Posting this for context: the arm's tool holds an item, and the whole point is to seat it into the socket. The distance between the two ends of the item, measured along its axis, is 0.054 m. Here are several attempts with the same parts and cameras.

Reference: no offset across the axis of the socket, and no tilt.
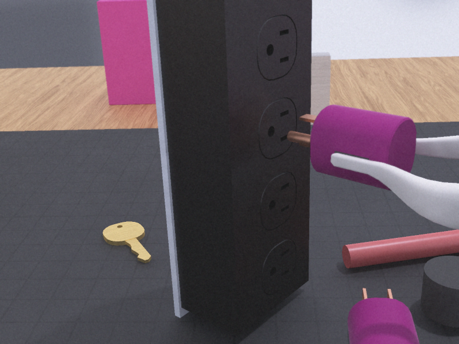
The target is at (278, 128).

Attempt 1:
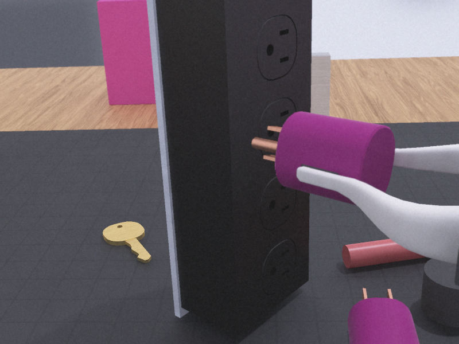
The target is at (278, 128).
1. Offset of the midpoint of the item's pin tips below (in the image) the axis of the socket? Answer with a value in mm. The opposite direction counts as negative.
+7.8

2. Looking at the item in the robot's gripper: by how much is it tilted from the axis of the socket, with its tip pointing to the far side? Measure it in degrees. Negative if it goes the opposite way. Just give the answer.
-1

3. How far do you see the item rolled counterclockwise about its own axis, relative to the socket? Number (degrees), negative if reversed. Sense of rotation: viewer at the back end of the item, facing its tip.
-16
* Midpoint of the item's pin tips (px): (262, 142)
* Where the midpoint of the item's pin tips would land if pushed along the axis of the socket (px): (233, 135)
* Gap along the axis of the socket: 16.1 mm

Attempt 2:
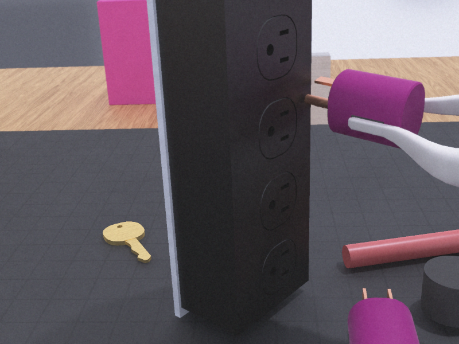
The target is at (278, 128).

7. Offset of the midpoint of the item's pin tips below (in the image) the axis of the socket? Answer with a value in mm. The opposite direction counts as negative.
-19.6

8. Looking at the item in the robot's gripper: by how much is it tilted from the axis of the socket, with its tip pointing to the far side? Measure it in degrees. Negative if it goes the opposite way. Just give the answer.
-4

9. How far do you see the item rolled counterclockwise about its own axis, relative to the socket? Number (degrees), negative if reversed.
+7
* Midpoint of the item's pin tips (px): (312, 94)
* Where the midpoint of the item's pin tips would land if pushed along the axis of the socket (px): (310, 94)
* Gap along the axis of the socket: 0.9 mm

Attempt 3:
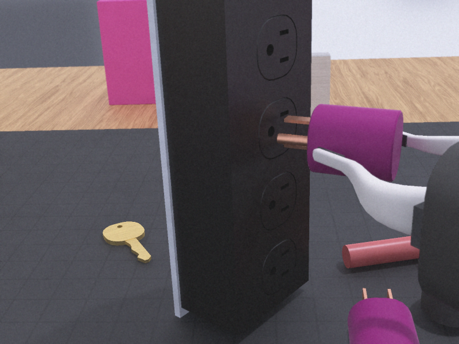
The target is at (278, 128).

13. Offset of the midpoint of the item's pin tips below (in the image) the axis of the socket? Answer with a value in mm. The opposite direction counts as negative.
+2.5

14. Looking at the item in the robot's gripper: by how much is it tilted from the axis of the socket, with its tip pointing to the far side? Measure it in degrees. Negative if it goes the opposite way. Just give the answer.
-16

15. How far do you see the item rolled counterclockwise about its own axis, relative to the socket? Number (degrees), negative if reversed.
0
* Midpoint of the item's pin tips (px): (281, 134)
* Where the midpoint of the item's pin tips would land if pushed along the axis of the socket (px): (272, 132)
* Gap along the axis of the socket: 5.7 mm

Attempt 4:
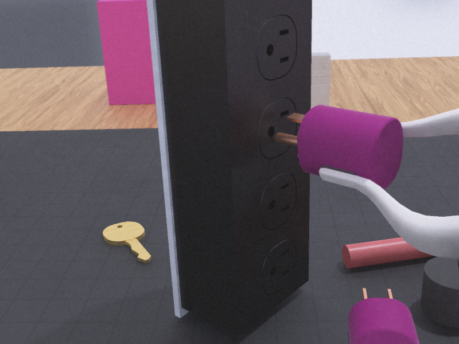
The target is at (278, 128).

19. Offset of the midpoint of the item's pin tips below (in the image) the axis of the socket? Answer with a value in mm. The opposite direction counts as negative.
+1.2

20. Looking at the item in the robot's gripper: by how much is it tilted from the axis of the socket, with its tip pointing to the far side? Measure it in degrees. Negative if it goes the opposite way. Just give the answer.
0

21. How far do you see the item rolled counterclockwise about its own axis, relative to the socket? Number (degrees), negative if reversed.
+7
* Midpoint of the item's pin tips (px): (284, 132)
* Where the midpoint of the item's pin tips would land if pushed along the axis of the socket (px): (274, 130)
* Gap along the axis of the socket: 6.0 mm

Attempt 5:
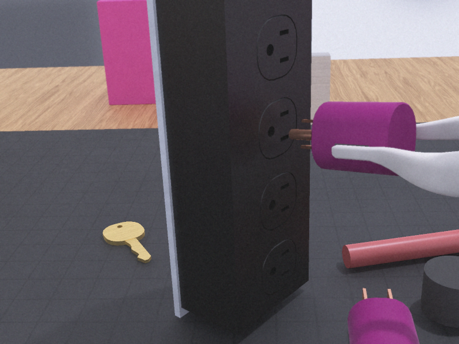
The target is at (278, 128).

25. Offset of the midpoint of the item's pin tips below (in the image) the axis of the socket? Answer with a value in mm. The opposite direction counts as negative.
+0.6

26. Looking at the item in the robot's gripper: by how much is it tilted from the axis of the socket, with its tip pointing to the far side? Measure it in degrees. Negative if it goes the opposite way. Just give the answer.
+3

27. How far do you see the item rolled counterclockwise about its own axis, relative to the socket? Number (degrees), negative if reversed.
-15
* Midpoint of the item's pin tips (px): (298, 133)
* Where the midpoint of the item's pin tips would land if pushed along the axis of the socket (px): (283, 130)
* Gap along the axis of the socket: 8.8 mm

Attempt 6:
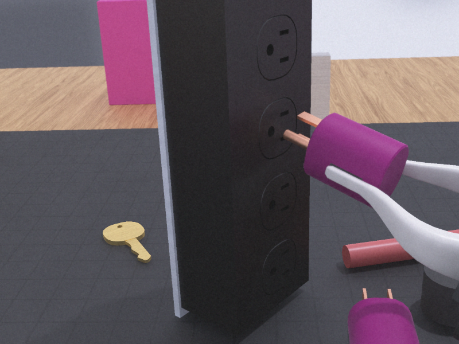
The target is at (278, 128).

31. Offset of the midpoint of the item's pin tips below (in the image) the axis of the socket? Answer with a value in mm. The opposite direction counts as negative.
-0.9

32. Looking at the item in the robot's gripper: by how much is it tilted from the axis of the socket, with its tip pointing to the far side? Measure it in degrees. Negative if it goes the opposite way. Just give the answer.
-8

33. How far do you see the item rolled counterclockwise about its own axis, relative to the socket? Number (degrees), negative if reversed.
+4
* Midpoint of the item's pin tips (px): (291, 129)
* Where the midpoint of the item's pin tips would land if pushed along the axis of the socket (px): (281, 127)
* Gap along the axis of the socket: 6.3 mm
